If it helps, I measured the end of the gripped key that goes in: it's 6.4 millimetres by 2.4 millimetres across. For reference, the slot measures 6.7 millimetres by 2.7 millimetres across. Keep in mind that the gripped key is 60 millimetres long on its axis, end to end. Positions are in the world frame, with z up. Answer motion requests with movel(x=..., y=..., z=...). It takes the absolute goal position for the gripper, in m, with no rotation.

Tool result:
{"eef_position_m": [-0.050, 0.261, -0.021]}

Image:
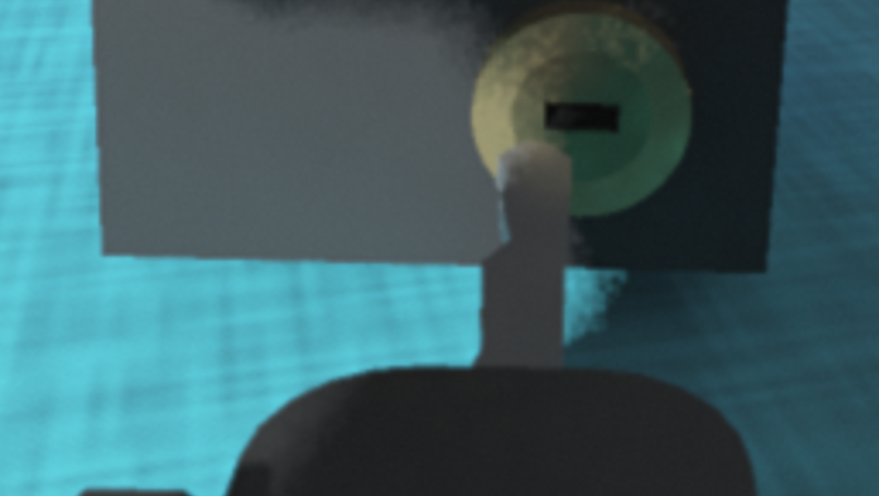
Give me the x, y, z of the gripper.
[-0.050, 0.261, -0.021]
